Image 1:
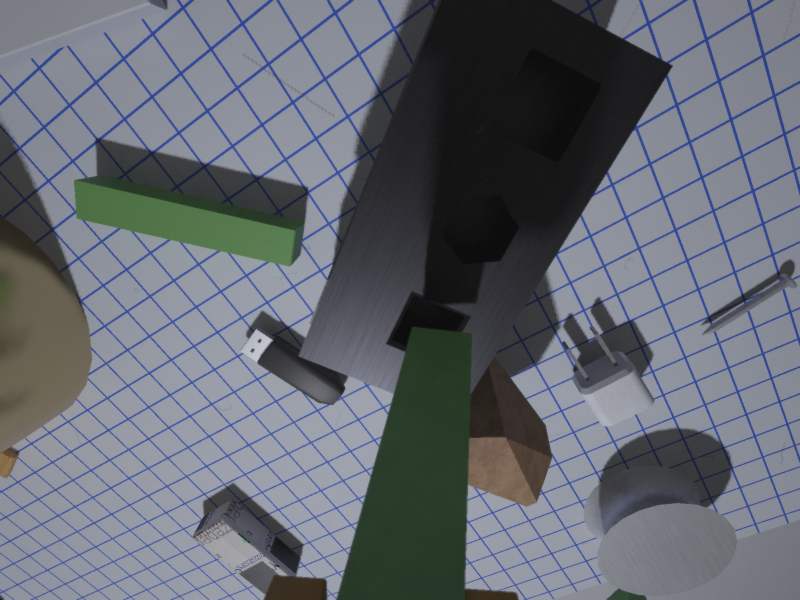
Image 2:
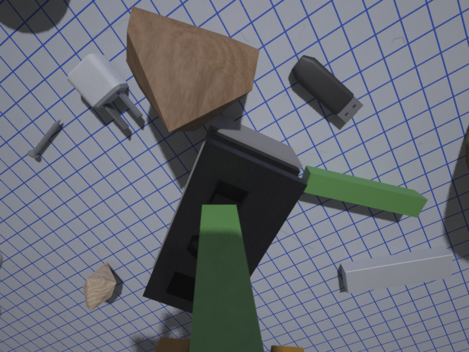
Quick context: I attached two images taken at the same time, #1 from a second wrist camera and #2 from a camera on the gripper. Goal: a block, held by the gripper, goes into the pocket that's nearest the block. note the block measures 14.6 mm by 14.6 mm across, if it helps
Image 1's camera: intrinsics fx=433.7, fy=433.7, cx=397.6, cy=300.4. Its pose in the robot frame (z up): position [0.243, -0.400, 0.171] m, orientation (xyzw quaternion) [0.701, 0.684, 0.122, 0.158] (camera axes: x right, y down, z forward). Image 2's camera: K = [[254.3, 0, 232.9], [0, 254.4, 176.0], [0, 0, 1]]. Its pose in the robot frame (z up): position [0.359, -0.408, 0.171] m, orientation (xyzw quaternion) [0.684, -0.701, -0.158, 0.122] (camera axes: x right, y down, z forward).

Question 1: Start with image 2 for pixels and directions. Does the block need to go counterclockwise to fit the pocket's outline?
No
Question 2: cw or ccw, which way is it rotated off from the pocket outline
ccw
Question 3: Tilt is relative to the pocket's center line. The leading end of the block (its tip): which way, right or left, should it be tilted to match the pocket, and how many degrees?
Right, 6°
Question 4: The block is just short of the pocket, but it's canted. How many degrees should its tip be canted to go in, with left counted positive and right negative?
-6°
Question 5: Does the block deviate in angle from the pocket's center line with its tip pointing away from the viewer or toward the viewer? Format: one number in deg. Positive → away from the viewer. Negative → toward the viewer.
+4
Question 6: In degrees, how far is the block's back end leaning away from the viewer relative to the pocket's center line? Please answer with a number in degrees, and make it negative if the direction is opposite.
-4
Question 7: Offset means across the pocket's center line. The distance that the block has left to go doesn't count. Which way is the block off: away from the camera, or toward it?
away
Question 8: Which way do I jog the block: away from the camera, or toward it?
toward
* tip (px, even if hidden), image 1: x=439, y=354
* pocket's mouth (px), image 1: x=427, y=330
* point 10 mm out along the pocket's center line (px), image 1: x=428, y=347
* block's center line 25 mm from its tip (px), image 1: x=429, y=421
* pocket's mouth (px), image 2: x=227, y=201
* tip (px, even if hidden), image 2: x=218, y=219
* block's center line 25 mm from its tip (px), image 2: x=220, y=254
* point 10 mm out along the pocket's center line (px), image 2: x=225, y=211
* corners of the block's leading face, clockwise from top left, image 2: x=203, y=205, x=234, y=205, x=233, y=232, x=203, y=232
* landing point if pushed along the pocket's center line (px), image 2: x=221, y=202
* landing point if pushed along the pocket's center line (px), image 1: x=437, y=327
